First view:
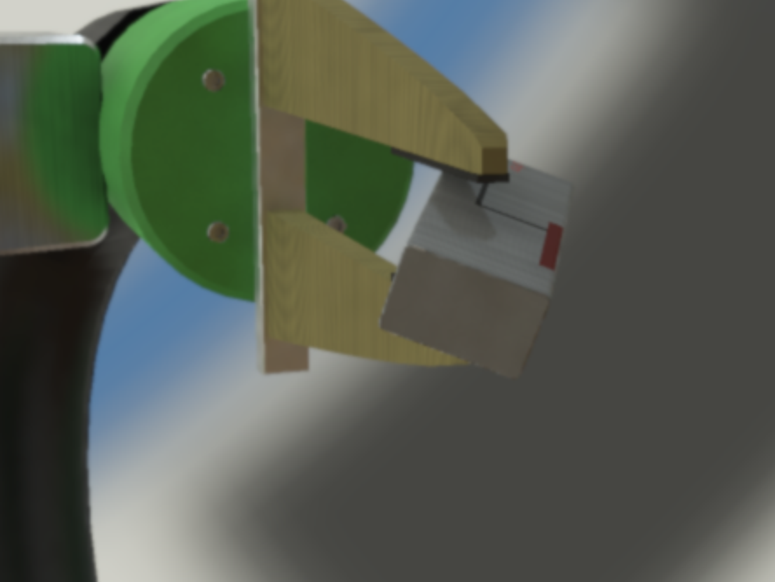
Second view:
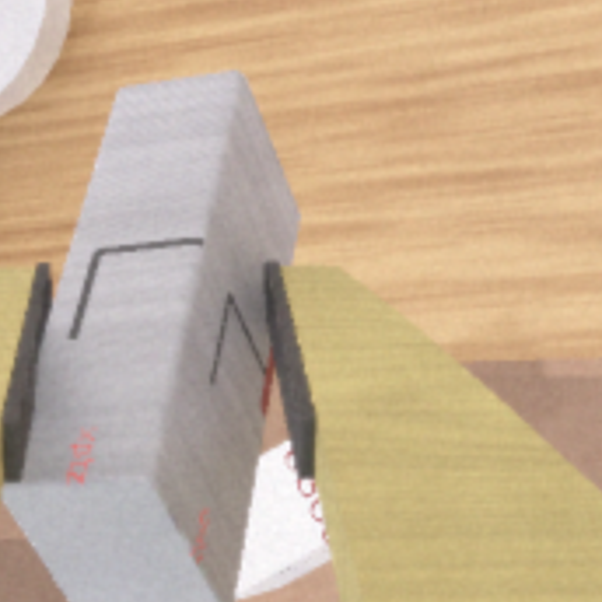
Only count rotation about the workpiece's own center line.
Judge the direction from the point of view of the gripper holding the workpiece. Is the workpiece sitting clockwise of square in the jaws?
no
